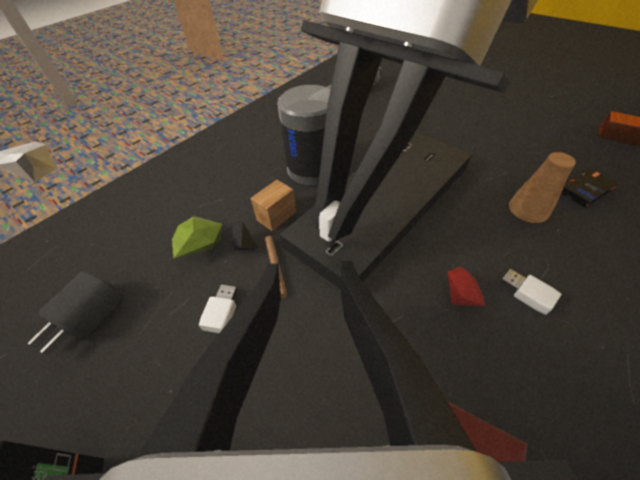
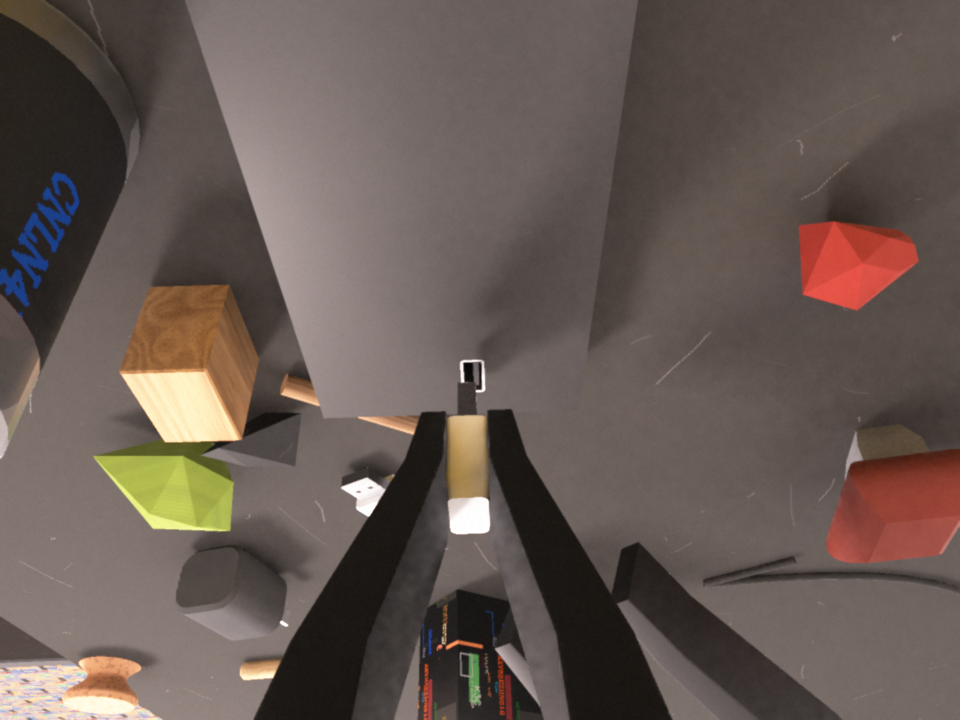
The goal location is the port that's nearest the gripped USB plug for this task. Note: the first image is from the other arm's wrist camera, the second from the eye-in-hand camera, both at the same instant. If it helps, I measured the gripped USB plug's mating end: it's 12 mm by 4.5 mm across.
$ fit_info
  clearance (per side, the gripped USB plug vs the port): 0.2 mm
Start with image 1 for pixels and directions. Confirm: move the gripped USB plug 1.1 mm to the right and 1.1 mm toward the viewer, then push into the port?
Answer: Yes. It's already straight, so go ahead.
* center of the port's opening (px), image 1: (334, 248)
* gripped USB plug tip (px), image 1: (332, 241)
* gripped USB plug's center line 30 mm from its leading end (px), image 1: (332, 214)
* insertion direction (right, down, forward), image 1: [0.05, 0.63, 0.78]
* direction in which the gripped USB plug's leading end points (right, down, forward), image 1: [0.05, 0.63, 0.78]
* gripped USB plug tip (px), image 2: (467, 395)
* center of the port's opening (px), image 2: (472, 376)
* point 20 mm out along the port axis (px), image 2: (474, 441)
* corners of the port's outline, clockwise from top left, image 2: (462, 361), (481, 361), (482, 390), (464, 390)
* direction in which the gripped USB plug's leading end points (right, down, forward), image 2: [-0.02, -0.78, 0.63]
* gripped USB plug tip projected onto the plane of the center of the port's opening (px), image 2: (467, 376)
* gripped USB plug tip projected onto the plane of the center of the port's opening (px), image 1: (332, 247)

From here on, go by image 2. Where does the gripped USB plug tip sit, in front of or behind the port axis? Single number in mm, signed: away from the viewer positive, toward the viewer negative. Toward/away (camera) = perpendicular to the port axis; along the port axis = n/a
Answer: -0.1

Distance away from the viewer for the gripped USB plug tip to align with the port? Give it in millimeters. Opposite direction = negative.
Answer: +0.1
